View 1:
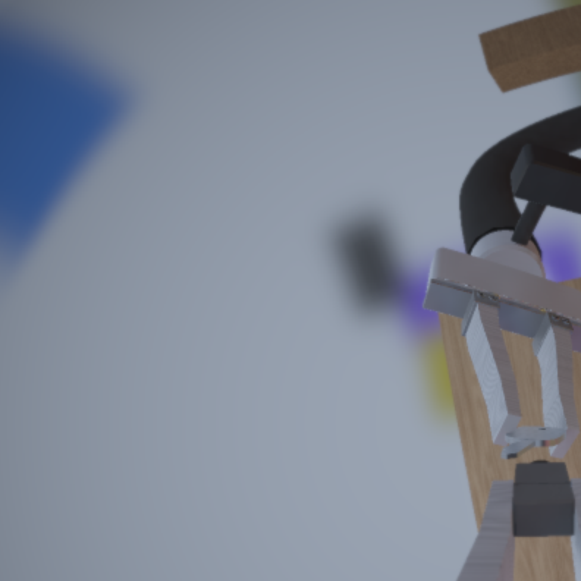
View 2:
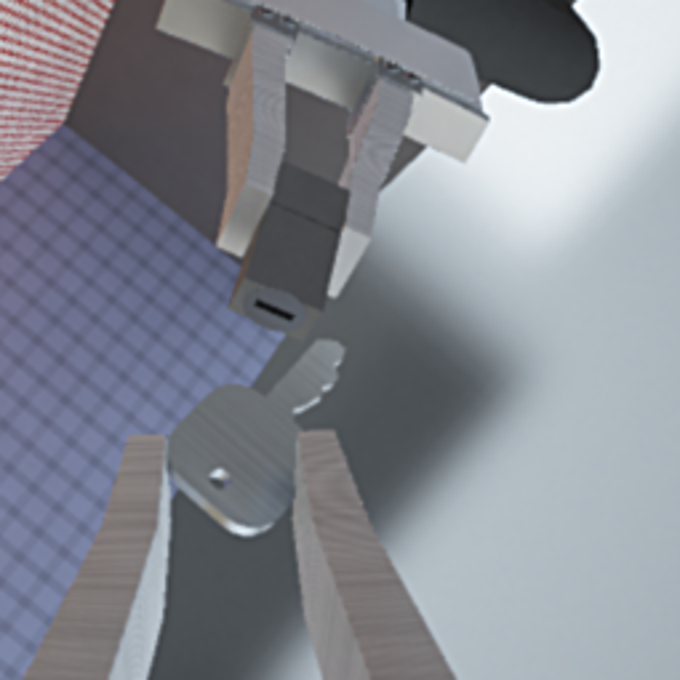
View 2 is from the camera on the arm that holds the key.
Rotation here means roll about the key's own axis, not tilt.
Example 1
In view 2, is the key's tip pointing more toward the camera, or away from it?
Away

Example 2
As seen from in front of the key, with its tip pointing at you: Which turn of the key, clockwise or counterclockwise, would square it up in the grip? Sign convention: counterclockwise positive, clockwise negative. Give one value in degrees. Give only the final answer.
-21

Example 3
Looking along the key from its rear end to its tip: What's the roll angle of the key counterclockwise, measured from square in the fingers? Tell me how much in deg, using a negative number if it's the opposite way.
-21

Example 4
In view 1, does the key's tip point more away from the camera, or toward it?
Toward
